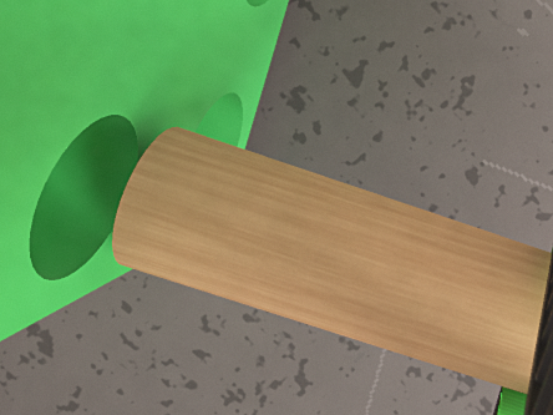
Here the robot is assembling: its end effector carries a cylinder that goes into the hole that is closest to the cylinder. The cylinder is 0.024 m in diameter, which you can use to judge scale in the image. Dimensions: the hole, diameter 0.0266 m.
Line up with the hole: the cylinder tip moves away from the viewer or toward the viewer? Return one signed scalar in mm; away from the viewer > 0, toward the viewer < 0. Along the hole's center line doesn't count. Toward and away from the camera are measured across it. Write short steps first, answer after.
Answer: Tip at (153, 195), hole at (88, 197)
Gap along the axis ≈ 5.1 mm
Pushed straight in, it lands at (122, 185)
Its miss has a component of 26.7 px away from the viewer
Scale that way ≈ 2.85 px/mm
Offset = 26.7 / 2.85 = 9.4 mm
So: -9.4
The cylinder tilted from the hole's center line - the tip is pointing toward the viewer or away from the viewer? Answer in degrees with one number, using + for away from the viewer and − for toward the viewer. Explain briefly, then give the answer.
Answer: If it were straight, the cylinder would be seen about 69° from end-on
It's seen about 71° from end-on
Its back end leans 71 - 69 = 2° away from the viewer, so its tip points toward the viewer
So: -2
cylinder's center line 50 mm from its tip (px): (444, 291)
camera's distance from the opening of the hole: 14.7 cm
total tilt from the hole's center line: 2°
